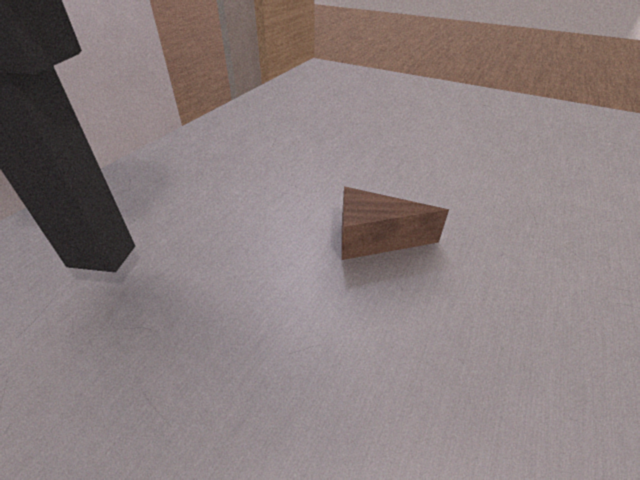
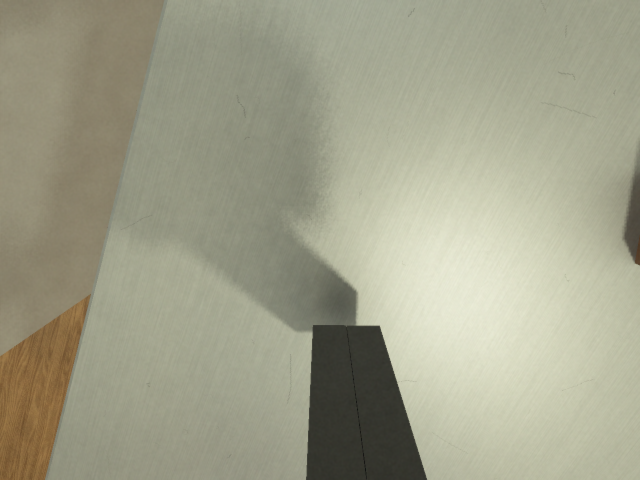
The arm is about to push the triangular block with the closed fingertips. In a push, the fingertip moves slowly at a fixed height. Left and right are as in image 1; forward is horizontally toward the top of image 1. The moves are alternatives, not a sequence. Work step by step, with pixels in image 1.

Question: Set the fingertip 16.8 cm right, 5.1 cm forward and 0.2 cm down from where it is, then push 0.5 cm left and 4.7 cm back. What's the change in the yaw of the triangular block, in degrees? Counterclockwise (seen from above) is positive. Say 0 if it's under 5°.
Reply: Center of mass: (376, 223)
Path: (426, 202) to (437, 257)
Looking along the push, its line passes 3.0 cm left of the center of mass.
Pushing on the left turns it clockwise.
Answer: -54

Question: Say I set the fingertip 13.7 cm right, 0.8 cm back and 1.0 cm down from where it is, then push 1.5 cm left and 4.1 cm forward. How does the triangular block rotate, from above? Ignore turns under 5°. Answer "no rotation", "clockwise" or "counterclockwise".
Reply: Center of mass: (376, 223)
Path: (385, 286) to (349, 230)
Looking along the push, its line passes 1.3 cm left of the center of mass.
Pushing on the left turns it clockwise.
Answer: clockwise

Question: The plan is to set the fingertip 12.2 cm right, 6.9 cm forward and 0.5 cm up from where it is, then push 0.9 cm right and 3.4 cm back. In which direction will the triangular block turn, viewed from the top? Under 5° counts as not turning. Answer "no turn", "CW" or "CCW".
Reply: Center of mass: (376, 223)
Path: (347, 175) to (367, 209)
Looking along the push, its line passes 0.4 cm right of the center of mass.
The fingertip meets that side 36° from head-on, so it slides along it, and the force ends up right of the center of mass.
That turns it counterclockwise.
Answer: CCW

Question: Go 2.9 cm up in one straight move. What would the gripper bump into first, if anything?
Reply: Path of the gripper's tip: (103, 258) to (76, 210)
Height above the table: 1.5 cm to 4.3 cm
Nothing is in the way.
Answer: Nothing

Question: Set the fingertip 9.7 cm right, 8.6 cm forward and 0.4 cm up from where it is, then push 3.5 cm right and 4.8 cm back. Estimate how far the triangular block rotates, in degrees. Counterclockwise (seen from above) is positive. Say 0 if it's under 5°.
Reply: Center of mass: (376, 223)
Path: (307, 161) to (367, 205)
The line of the push goes through the center of mass.
The fingertip meets that side 45° from head-on, so it slides along it, and the force ends up right of the center of mass.
That turns it counterclockwise.
Answer: 14

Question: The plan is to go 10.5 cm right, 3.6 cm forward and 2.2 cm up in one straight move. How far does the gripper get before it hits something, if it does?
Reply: Path of the gripper's tip: (103, 258) to (321, 181)
Height above the table: 1.5 cm to 3.6 cm
Nothing is in the way.
Answer: All the way

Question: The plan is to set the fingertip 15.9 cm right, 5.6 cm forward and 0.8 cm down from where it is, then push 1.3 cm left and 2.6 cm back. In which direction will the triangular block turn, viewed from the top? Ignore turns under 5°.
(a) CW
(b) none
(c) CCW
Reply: Center of mass: (376, 223)
Path: (407, 205) to (392, 233)
Looking along the push, its line passes 0.9 cm left of the center of mass.
Pushing on the left turns it clockwise.
Answer: a

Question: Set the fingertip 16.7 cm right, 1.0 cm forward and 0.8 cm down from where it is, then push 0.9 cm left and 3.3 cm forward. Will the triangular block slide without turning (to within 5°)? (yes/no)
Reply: Center of mass: (376, 223)
Path: (438, 258) to (410, 219)
Looking along the push, its line passes 2.4 cm right of the center of mass.
Pushing on the right turns it counterclockwise.
Answer: no
